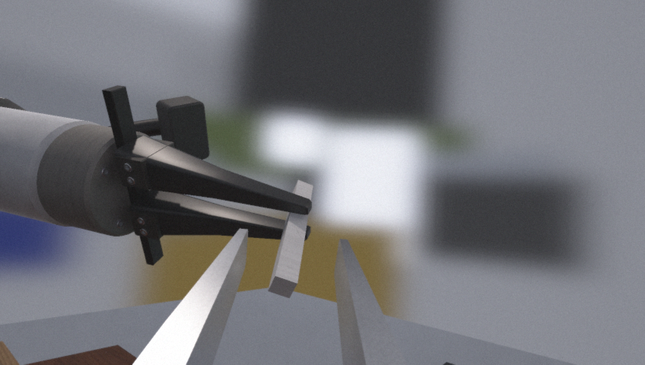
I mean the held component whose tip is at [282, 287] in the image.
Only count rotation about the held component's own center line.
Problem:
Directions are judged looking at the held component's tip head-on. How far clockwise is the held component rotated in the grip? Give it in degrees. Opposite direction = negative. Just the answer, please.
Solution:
20

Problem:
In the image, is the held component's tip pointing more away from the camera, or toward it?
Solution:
Toward

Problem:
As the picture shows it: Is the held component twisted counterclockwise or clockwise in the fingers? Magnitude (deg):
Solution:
20° clockwise

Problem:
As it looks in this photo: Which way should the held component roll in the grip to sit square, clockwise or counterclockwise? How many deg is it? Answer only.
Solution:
20° counterclockwise

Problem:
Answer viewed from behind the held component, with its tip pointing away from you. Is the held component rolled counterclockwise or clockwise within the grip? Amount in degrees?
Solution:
20° counterclockwise
